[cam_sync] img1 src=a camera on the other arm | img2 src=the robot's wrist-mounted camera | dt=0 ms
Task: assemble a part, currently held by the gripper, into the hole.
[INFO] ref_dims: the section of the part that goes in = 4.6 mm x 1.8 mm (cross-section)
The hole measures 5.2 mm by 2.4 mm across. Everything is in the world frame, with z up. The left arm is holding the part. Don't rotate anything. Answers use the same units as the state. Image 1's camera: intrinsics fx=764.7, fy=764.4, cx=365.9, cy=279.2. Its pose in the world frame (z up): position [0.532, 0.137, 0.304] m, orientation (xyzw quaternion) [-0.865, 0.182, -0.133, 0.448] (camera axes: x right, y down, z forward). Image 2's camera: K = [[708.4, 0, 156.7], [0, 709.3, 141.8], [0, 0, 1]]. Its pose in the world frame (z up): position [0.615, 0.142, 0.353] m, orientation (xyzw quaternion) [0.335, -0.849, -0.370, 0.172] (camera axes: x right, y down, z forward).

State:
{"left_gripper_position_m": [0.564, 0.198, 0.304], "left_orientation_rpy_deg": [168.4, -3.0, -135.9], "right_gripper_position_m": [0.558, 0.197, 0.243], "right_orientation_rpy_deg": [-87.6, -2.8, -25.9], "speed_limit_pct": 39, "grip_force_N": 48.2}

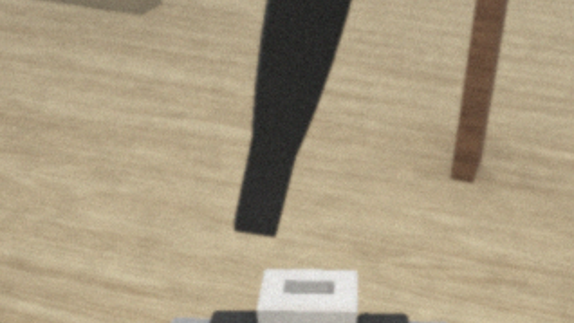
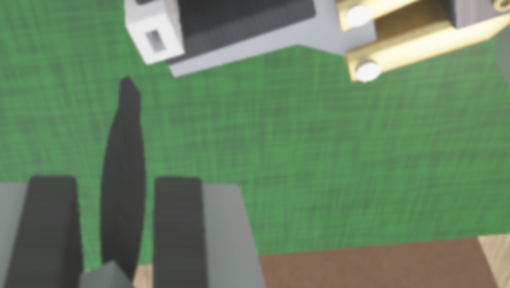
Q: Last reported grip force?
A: 48.2 N
